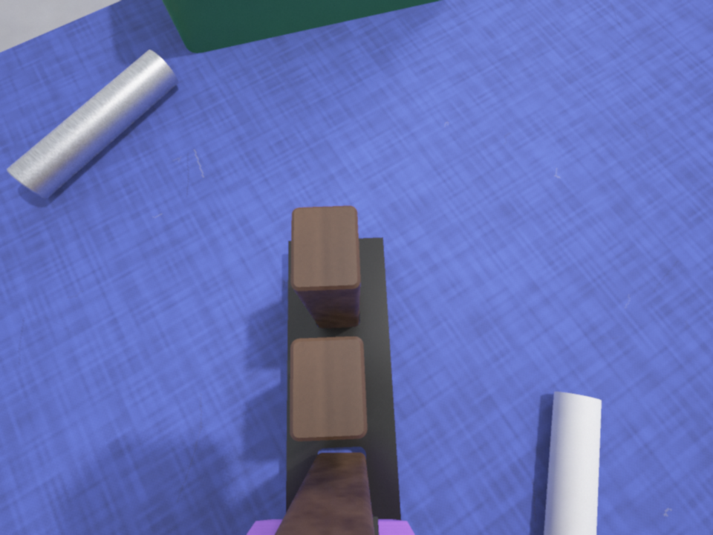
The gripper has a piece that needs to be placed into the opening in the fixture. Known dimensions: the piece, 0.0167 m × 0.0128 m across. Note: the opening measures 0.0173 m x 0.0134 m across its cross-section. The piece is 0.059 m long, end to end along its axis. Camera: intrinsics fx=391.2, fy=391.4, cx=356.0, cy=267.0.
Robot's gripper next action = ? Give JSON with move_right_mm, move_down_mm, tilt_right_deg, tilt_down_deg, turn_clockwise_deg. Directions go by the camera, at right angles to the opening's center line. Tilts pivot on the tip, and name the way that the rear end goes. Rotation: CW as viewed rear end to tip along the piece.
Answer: {"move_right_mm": 0.2, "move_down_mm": 0.2, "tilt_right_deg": 0, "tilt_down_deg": 0, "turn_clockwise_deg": -2}
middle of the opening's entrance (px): [342, 482]
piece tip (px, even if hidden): [340, 487]
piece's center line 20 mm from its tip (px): [336, 513]
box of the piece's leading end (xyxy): [316, 454, 363, 522]
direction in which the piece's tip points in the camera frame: [0.00, 0.28, 0.96]
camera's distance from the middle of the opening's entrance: 12.1 cm
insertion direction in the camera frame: [0.00, 0.28, 0.96]
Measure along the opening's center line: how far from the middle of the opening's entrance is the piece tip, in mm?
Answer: Unclear when looking along the axis: roughly 0 to 10 mm. A side view would settle it.
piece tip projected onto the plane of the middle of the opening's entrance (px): [341, 481]
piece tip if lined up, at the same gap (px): [341, 489]
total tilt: 0 degrees
